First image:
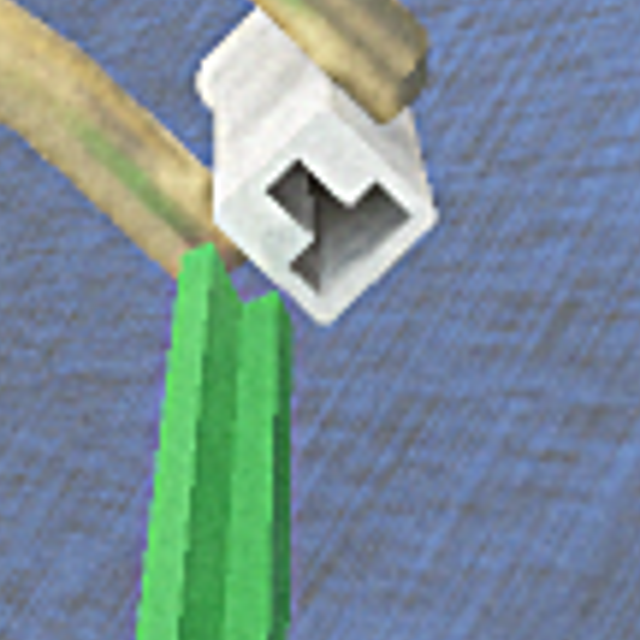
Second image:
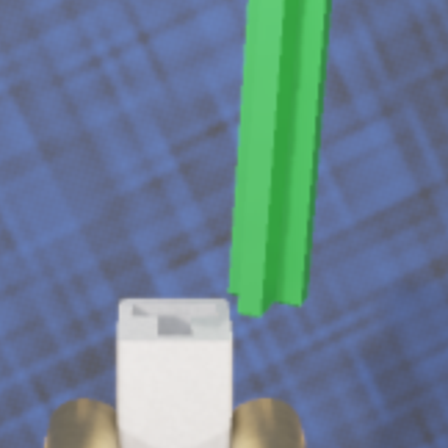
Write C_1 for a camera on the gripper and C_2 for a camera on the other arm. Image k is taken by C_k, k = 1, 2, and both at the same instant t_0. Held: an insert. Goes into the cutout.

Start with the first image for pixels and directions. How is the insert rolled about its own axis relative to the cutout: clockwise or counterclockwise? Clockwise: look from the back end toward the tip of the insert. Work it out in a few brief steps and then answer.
Across its tip, its midline runs from (169, 315) to (270, 274)
Matched to the cutout, that would run from (180, 331) to (259, 258)
So it's rolled about 21° clockwise
Answer: clockwise
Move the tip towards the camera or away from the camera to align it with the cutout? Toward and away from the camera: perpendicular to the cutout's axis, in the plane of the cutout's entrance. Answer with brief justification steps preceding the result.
The first image: tip at (219, 294), cutout at (324, 217)
The second image: tip at (260, 305), cutout at (174, 319)
Let g be the gap along the axis, d the offset away from the first image's camera, and s the offset to the right in the first image
s ≈ -7.3 mm
In the first image it looks 4.5 mm out along the axis: 0.26 g + 0.96 d + 0.06 s = 4.5
In the second image it looks 1.4 mm out along the axis: 0.93 g + 0.28 d + 0.25 s = 1.4
Solving: g = 2.1 mm, d = 4.6 mm
Answer: towards
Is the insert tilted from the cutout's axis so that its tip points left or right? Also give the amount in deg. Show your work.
Tip at (219, 294)
50 mm back along its center line: (194, 618)
If it were straight, that would be at (214, 565)
The difference has a component of 23.1 px left
At about 19.09 px/mm, that's 23.1 / 19.09 = 1.2 mm
Its back end leans asin(1.2 / 50) = 1° that way, so its tip points right
Answer: 1° right
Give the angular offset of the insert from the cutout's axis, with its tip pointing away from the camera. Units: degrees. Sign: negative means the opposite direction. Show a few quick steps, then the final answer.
If it were straight, the insert would be seen about 16° from end-on
It's seen about 20° from end-on
Its back end leans 20 - 16 = 4° away from the camera, so its tip points towards the camera
Answer: -4
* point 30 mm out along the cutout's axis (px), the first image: (338, 348)
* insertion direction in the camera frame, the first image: [0.03, -0.23, 0.97]
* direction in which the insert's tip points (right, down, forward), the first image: [0.05, -0.29, 0.96]
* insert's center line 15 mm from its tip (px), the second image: (271, 158)
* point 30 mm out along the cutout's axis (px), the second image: (173, 24)
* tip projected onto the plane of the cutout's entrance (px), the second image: (260, 325)
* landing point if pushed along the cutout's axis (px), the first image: (219, 286)
